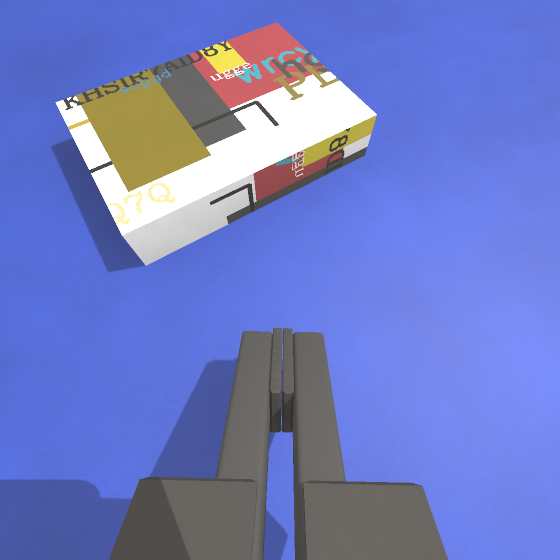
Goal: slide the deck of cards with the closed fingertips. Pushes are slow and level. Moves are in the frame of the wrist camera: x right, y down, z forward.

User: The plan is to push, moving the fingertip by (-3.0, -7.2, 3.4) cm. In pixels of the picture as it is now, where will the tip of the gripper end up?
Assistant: (199, 133)

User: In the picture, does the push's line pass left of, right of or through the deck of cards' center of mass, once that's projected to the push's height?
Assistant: Left of it

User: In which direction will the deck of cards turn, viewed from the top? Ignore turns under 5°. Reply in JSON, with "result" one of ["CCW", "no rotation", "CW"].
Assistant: {"result": "CW"}

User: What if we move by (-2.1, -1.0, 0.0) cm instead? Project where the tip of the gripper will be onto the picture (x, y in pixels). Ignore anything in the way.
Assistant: (202, 309)
